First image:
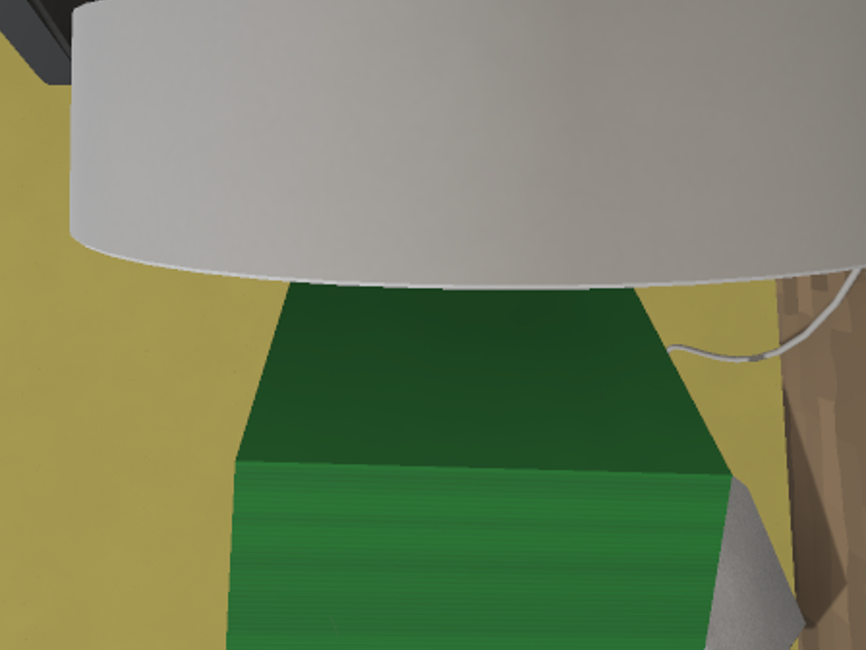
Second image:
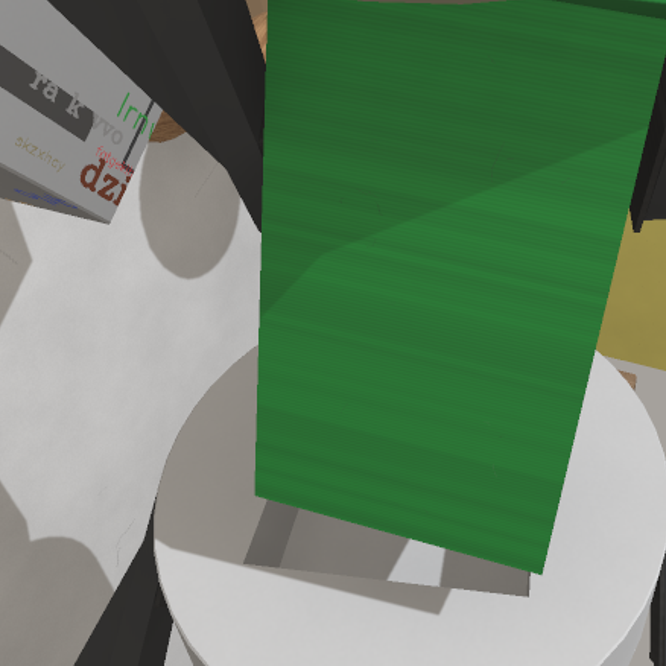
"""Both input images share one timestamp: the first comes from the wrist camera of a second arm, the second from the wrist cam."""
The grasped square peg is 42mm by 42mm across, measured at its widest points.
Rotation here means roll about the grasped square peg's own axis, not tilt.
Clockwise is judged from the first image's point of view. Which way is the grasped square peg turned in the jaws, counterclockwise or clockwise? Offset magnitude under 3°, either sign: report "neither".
Counterclockwise
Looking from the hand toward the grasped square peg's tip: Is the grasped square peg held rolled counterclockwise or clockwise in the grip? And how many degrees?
Clockwise, 13°
